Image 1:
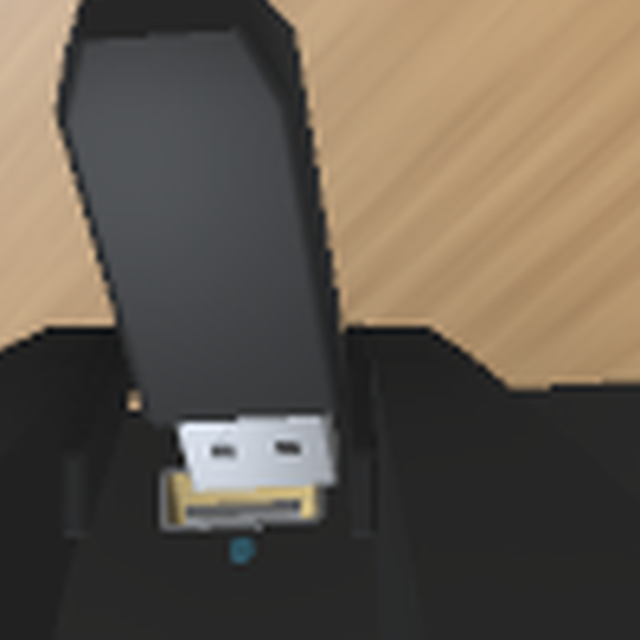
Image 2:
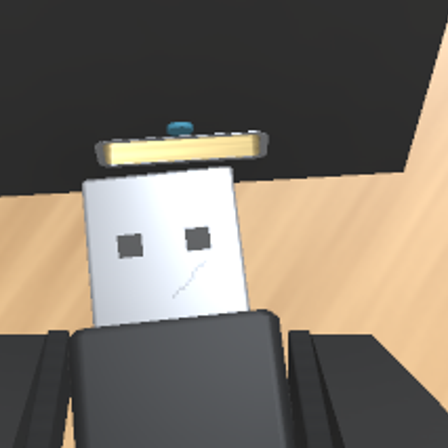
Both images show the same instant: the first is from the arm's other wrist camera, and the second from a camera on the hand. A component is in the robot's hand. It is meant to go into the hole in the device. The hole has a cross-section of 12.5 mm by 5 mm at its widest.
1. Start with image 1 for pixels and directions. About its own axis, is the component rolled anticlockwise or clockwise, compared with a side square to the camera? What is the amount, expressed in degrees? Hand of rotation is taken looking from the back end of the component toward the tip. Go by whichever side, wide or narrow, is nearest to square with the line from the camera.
Clockwise, 12°
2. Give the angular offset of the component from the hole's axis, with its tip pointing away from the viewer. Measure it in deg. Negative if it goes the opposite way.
-1
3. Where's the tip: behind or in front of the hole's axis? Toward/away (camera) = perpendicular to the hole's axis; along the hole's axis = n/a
Behind
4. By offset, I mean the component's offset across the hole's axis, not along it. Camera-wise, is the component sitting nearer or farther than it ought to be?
farther
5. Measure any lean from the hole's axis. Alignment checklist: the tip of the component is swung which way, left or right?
right
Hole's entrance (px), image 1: [241, 495]
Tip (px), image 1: [265, 466]
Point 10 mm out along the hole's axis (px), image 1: [231, 426]
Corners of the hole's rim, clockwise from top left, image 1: [167, 473], [314, 465], [316, 516], [166, 525]
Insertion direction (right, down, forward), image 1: [0.05, 0.71, 0.70]
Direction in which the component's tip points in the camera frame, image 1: [0.11, 0.72, 0.69]
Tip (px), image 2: [156, 180]
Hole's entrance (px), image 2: [182, 149]
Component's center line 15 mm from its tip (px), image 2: [176, 369]
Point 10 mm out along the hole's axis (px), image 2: [189, 272]
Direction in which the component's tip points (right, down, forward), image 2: [-0.11, -0.89, 0.44]
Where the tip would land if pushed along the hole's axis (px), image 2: [155, 156]
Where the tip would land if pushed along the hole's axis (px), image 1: [267, 479]
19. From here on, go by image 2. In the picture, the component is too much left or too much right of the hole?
Too much left
